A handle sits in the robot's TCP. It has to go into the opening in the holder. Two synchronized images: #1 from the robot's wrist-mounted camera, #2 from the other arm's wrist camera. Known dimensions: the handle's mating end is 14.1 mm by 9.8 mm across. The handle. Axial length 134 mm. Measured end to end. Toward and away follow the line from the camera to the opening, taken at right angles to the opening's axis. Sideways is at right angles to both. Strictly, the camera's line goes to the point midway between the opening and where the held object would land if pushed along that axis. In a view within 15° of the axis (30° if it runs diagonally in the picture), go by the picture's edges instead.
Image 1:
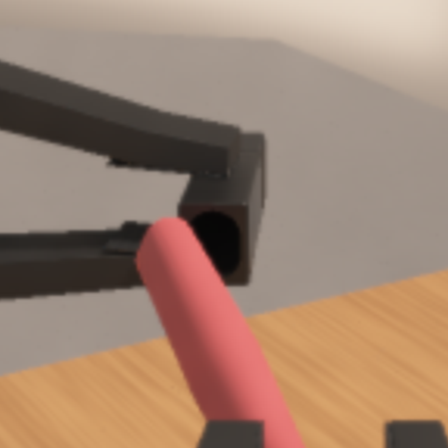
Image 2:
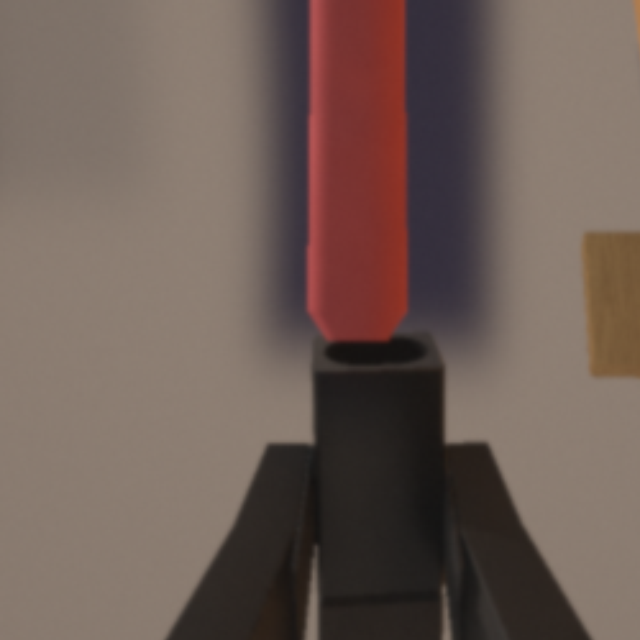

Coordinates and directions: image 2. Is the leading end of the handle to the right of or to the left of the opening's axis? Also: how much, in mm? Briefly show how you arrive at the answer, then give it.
Leading end at (357, 340), opening at (376, 350)
Gap along the axis ≈ 5.7 mm
Pushed straight in, it lands at (357, 379)
Its miss has a component of 18.4 px to the left
Scale that way ≈ 6.85 px/mm
Offset = 18.4 / 6.85 = 2.7 mm
So: 2.7 mm left
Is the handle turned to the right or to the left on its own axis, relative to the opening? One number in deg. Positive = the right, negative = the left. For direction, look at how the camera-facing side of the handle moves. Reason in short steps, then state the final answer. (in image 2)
Across its leading end, its midline runs from (329, 340) to (385, 340)
Matched to the opening, that would run from (326, 340) to (387, 340)
So it's rolled about 26° to the left
So: -26
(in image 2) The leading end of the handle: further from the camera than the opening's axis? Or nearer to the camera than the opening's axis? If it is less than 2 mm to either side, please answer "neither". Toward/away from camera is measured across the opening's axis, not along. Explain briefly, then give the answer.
Image 2: leading end at (357, 340), opening at (376, 350)
Image 1: leading end at (160, 241), opening at (213, 245)
Let g be the gap along the axis, d the offset away from image 2's camera, and s the offset to the right in image 2
s ≈ -2.7 mm
In image 2 it looks 1.4 mm out along the axis: 0.93 g + 0.37 d = 1.4
In image 1 it looks -10.9 mm across the axis (right is positive): 0.97 d + 0.23 s = -10.9
Solving: g = 5.7 mm, d = -10.6 mm
So: nearer
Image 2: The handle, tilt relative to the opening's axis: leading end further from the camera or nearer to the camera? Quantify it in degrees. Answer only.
21 degrees nearer
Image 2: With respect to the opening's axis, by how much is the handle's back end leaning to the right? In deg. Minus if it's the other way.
0
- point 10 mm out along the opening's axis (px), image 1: (208, 264)
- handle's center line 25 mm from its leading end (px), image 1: (186, 293)
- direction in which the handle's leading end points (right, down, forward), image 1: [-0.36, -0.28, 0.89]
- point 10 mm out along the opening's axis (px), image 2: (375, 287)
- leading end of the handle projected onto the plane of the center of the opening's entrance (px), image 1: (164, 230)
